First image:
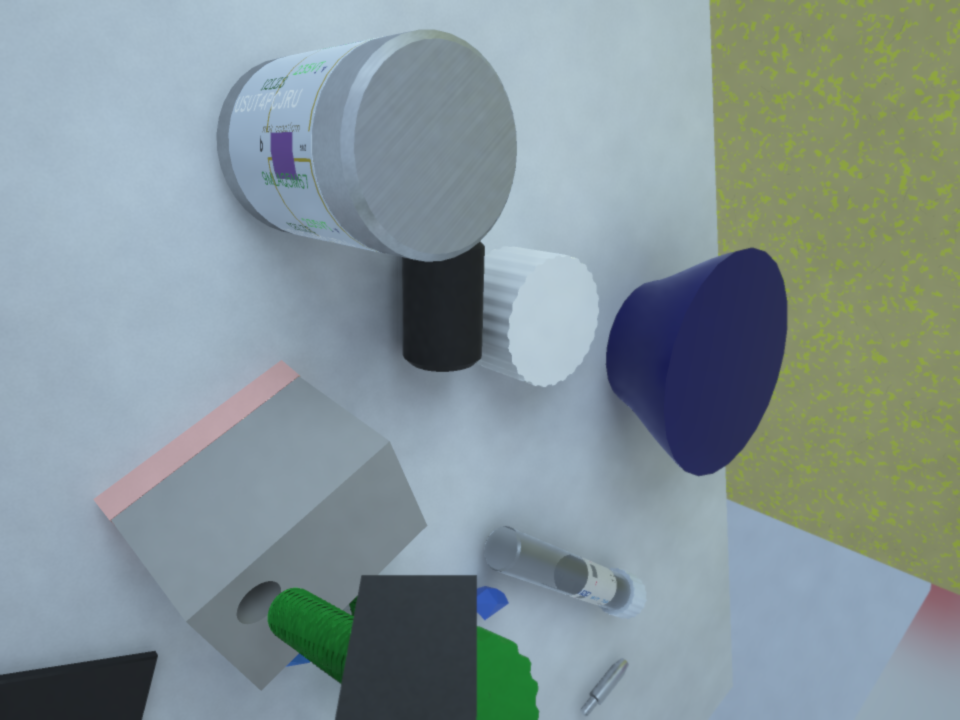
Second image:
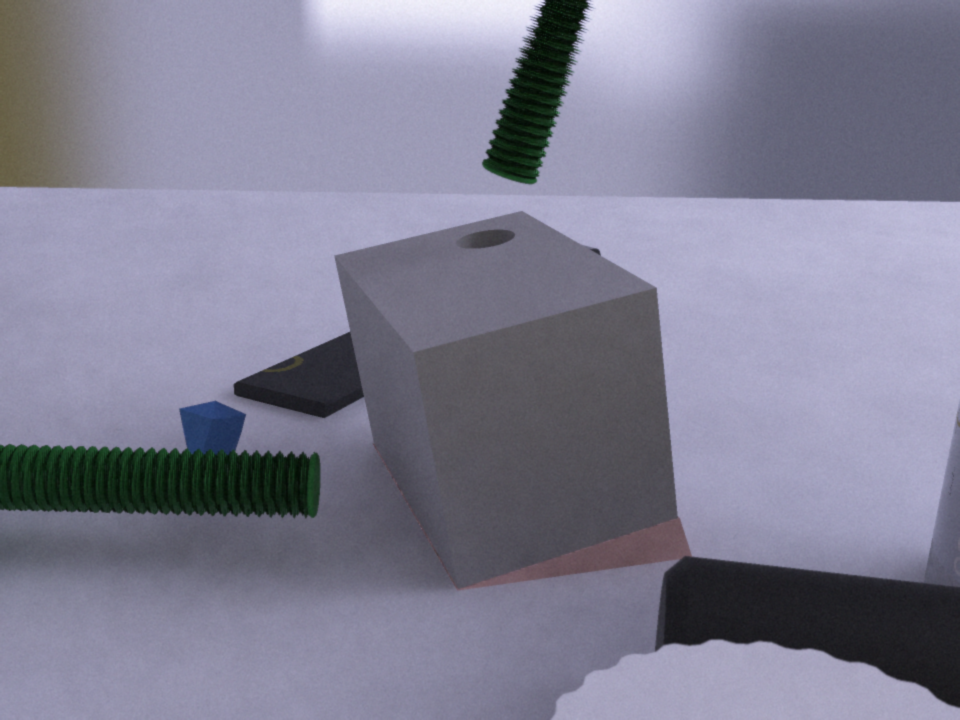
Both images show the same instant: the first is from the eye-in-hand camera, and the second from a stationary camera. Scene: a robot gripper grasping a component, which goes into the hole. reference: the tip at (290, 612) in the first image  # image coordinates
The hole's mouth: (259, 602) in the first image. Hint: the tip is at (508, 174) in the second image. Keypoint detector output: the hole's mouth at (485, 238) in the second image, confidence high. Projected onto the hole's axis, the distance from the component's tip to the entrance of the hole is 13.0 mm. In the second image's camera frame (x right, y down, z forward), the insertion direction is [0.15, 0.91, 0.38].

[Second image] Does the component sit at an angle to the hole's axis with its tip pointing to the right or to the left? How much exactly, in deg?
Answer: 26° left

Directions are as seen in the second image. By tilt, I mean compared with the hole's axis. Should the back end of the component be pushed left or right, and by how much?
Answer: Left, 26°

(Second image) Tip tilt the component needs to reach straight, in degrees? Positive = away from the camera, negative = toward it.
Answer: +2°

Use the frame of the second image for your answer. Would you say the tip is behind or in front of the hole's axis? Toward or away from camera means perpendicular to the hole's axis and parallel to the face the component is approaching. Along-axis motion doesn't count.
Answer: In front

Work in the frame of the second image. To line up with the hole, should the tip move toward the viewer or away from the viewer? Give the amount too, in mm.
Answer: 1.8 mm away

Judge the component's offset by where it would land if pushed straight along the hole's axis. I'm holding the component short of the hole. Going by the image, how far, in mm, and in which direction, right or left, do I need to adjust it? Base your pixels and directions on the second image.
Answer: 6.6 mm, left

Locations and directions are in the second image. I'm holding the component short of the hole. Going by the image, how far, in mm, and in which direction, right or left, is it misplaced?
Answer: 6.6 mm, right
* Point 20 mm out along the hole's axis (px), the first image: (303, 653)
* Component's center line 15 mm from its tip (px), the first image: (318, 629)
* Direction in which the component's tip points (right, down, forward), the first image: [-0.63, 0.04, 0.78]
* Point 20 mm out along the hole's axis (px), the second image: (470, 142)
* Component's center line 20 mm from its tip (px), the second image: (541, 76)
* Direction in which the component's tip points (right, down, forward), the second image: [-0.31, 0.89, 0.34]
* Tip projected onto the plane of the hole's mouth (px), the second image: (517, 236)
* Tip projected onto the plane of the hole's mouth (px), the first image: (262, 580)

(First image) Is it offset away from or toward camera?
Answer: Toward

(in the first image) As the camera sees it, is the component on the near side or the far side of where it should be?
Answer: the near side

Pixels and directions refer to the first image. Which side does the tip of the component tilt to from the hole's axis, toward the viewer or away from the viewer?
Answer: Away

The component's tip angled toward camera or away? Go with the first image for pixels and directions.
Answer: away
